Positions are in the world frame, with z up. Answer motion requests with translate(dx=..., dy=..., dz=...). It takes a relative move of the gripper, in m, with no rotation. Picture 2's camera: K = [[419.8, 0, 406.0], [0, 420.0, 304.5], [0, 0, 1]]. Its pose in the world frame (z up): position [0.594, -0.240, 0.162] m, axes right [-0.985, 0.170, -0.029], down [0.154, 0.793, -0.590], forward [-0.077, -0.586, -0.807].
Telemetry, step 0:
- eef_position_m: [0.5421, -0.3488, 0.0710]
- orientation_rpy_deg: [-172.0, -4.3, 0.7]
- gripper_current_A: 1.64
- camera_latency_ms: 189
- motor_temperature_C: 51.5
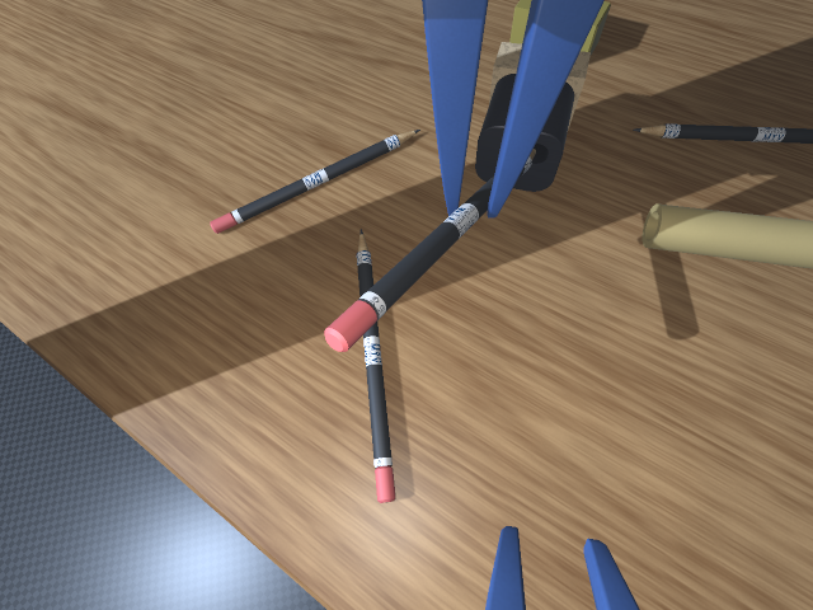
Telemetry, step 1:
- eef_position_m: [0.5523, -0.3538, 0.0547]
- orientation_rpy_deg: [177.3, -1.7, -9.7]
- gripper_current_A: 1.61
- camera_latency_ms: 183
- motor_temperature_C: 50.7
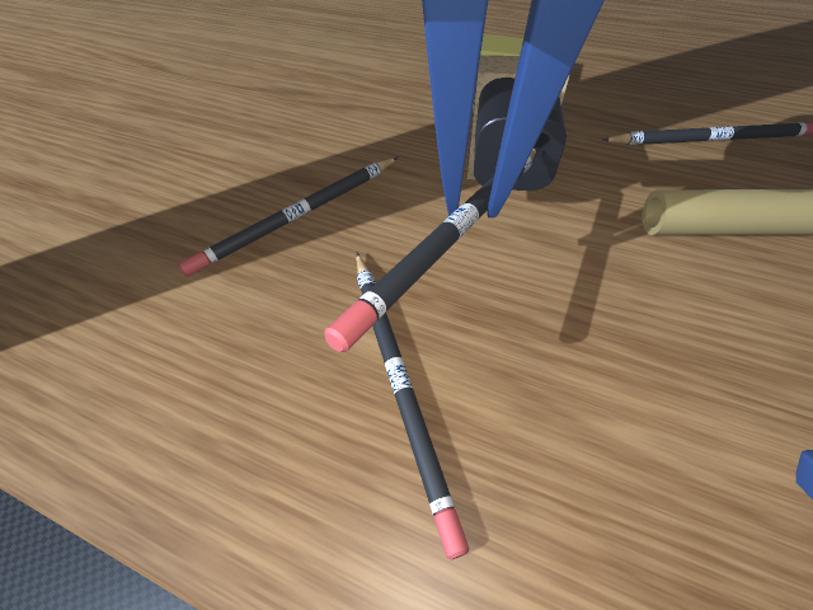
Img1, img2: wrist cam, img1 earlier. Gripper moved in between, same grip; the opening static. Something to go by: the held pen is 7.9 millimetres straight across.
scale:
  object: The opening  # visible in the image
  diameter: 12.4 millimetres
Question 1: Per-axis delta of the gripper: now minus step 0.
[0.0102, -0.0050, -0.0163]

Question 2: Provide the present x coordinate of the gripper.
0.5523 m

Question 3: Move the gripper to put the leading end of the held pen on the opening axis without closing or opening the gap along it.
translate(dx=0.0001, dy=0.0000, dz=0.0013)
